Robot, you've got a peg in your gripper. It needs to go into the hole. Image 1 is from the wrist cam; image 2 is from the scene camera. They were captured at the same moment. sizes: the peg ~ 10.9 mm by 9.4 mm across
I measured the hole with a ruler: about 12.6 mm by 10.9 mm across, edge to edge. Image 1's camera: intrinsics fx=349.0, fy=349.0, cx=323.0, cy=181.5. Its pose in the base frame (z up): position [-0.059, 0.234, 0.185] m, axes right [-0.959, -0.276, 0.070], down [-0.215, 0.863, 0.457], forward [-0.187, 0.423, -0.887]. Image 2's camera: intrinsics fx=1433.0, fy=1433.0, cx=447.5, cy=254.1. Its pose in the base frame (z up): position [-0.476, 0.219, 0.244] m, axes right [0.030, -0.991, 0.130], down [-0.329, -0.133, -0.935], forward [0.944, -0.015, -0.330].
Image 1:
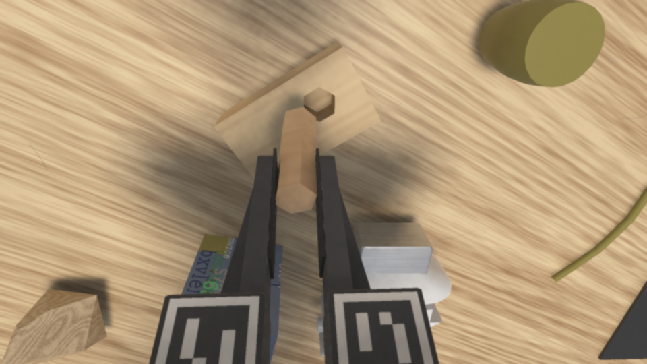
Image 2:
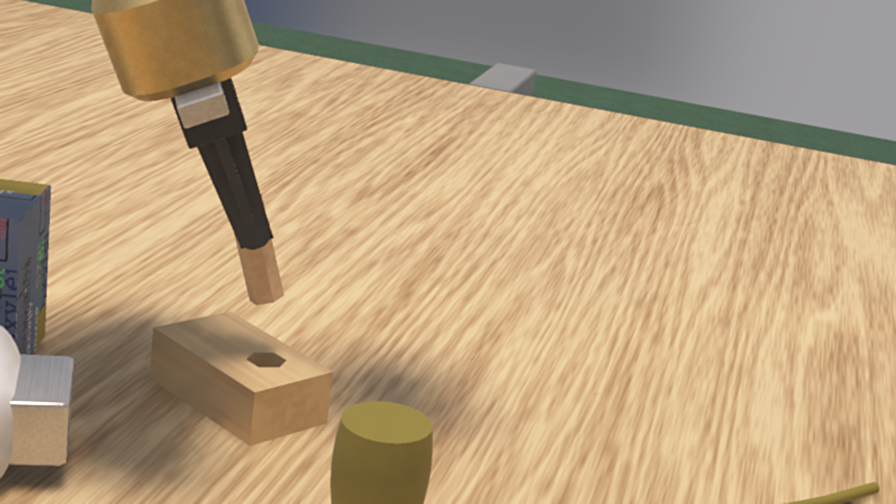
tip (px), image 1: (299, 121)
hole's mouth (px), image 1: (319, 104)
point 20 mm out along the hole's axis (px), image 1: (323, 122)
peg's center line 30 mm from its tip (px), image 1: (295, 190)
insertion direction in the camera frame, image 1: [-0.07, -0.46, 0.89]
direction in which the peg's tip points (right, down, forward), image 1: [-0.02, -0.69, 0.72]
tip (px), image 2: (266, 298)
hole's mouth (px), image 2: (266, 359)
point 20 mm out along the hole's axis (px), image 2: (272, 299)
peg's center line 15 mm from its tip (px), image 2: (256, 252)
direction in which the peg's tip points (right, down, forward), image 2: [0.16, 0.92, 0.35]
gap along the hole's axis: 17.4 mm
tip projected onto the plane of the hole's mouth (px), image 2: (261, 350)
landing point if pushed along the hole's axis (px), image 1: (298, 106)
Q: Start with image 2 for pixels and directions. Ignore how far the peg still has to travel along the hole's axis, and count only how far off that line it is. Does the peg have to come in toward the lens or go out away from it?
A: in
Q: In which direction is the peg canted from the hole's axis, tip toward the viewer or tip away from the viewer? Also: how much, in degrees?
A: away, 0.2°
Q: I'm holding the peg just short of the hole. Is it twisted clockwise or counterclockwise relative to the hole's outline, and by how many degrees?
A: Clockwise, 13.9 degrees.
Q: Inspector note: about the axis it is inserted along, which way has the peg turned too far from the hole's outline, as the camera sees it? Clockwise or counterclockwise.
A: clockwise
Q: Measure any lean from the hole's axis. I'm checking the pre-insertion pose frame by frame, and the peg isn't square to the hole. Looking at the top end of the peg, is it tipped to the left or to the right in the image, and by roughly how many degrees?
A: To the left, about 16.9°
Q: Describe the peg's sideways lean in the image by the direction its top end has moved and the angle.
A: Left, 16.9°
